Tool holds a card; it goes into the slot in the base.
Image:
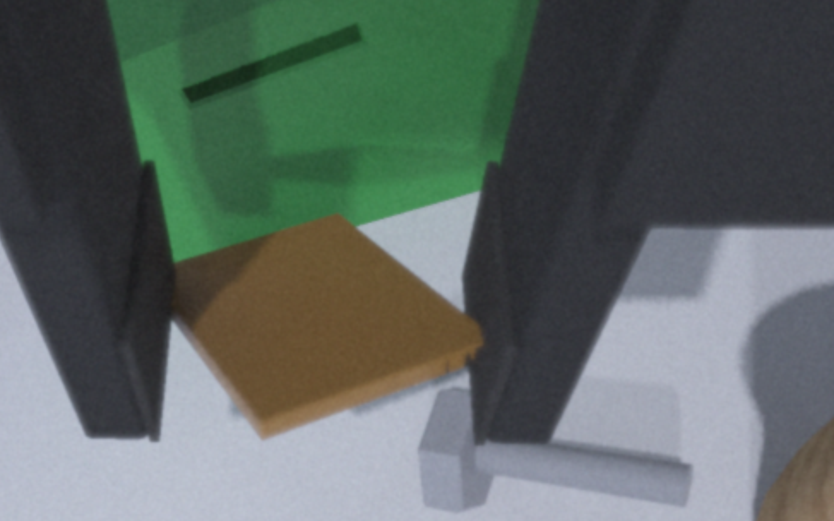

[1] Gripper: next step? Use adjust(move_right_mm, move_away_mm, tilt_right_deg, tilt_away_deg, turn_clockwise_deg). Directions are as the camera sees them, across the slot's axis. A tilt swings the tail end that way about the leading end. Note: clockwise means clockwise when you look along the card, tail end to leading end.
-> adjust(2.2, -0.8, -24, 25, -23)
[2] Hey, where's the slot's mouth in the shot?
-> (269, 68)
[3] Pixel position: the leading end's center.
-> (244, 249)
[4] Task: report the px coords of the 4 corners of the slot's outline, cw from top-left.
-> (181, 91), (356, 26), (362, 43), (190, 106)
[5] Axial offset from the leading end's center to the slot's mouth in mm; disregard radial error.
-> 29.3 mm
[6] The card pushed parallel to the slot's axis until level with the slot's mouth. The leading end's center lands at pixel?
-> (252, 72)
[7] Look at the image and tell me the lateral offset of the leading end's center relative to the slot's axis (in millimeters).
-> 2.3 mm
